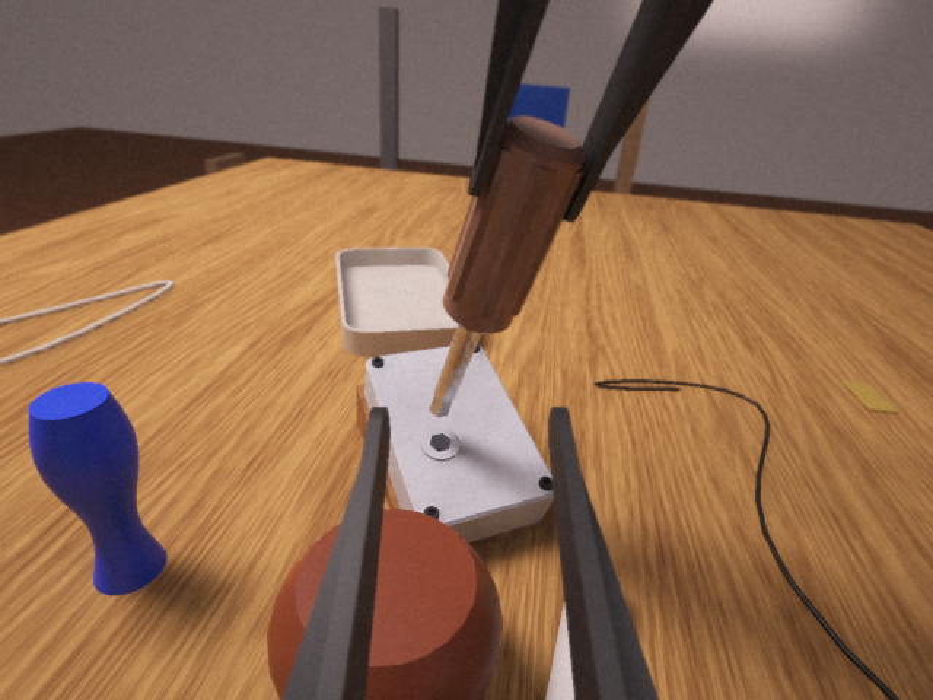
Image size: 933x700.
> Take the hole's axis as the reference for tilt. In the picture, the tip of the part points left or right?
left

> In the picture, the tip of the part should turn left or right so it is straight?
right

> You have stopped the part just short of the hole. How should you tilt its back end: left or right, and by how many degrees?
Left, 6.4°

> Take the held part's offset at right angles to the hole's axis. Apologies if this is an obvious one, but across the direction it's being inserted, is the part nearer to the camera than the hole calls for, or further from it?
further

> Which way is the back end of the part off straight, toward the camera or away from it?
Away from the camera, by 3.3°.

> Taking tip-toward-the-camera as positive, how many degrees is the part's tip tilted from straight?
3.3 degrees

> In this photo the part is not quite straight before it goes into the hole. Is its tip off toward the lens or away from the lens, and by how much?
Toward the lens, 3.3°

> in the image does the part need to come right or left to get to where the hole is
right
